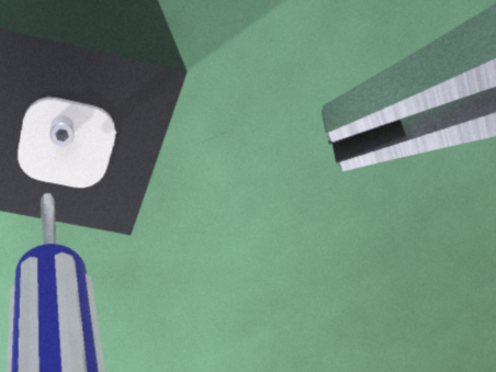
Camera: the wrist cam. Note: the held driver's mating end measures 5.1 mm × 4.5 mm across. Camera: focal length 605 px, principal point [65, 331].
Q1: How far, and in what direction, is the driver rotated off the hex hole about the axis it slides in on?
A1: 12 degrees counterclockwise

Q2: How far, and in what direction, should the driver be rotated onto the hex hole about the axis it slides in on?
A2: 12 degrees clockwise

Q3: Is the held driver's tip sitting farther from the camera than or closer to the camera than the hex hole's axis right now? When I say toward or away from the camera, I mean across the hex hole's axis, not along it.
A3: Farther

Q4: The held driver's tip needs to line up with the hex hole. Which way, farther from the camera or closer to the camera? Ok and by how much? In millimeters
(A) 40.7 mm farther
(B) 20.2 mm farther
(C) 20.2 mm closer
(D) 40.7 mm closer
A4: C

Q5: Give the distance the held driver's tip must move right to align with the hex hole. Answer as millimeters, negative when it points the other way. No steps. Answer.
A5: 5.0

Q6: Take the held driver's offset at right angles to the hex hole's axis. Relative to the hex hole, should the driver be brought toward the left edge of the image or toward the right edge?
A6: It should be brought toward the right edge.

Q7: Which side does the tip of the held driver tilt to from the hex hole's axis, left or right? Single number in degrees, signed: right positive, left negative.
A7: -2

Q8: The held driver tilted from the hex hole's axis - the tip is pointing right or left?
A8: Left

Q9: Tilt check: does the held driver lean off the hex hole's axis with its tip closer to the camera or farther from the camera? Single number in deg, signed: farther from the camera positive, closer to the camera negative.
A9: 6

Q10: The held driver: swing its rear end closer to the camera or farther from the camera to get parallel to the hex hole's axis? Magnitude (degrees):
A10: 6° farther
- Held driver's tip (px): [47, 198]
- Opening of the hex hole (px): [62, 135]
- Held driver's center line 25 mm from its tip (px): [48, 228]
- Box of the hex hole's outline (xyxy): [55, 128, 68, 141]
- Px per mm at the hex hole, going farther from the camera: 2.5
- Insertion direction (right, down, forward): [0.00, -0.68, 0.74]

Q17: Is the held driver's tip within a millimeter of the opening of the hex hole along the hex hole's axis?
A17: No
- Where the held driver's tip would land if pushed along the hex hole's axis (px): [47, 182]
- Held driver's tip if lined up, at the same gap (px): [61, 150]
